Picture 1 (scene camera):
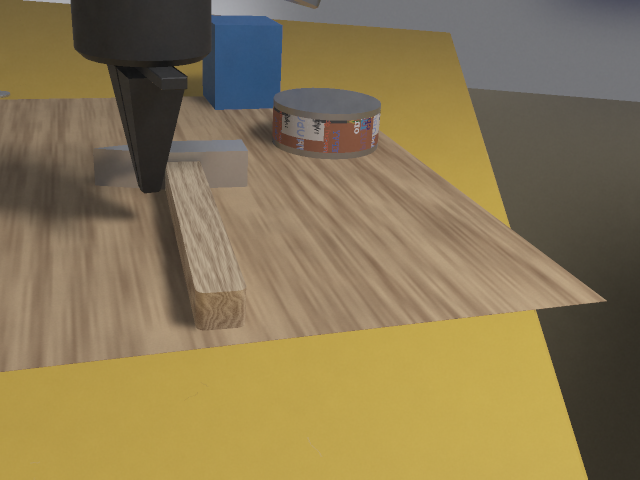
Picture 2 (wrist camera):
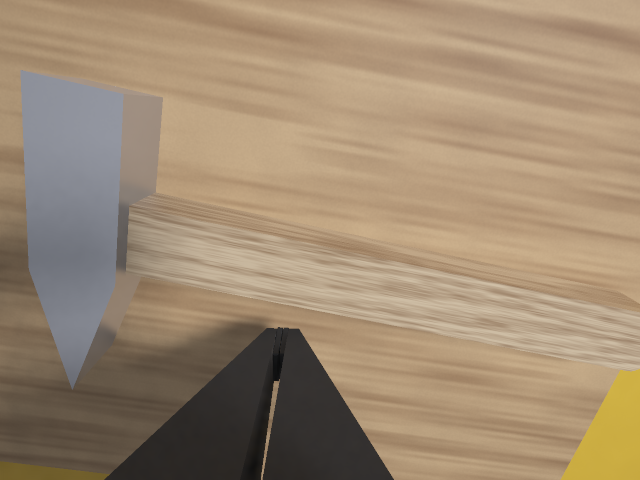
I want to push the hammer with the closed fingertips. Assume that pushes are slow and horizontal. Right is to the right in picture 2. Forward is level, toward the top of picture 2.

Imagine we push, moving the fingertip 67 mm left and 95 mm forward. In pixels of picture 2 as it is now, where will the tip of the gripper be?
[0, 16]

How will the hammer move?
It slides, and turns counterclockwise by about 30° (seen from above).

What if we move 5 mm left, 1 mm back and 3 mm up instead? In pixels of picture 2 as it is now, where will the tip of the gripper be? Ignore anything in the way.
[268, 346]
